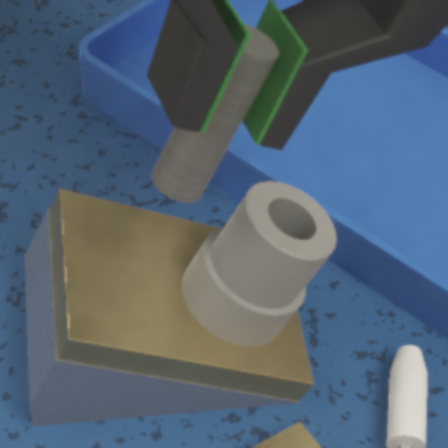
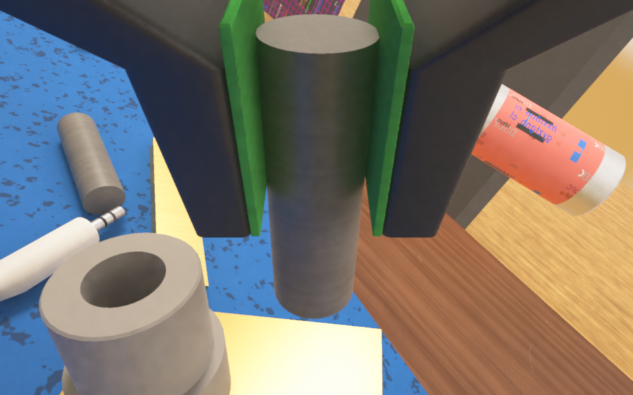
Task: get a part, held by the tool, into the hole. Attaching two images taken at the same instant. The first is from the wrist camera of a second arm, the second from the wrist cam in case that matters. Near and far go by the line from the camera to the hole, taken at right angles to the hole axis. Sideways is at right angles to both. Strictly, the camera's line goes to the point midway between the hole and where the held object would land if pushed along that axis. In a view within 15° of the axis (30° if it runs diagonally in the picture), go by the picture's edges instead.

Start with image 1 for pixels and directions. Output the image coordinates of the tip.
(176, 184)
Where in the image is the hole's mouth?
(292, 218)
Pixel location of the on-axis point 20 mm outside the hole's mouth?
(335, 159)
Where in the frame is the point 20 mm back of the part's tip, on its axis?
(213, 113)
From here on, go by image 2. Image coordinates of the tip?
(313, 285)
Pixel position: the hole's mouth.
(124, 277)
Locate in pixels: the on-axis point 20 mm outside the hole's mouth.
(91, 171)
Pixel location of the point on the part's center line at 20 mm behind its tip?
(315, 182)
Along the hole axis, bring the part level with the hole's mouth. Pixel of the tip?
(313, 294)
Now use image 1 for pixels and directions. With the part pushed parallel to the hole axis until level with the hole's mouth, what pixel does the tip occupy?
(173, 189)
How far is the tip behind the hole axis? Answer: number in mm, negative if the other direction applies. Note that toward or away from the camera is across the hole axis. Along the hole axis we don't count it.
-16.3
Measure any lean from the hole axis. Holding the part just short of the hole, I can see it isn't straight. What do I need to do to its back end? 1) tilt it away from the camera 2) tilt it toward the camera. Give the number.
2
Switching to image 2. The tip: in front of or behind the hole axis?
in front
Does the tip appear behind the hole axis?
no
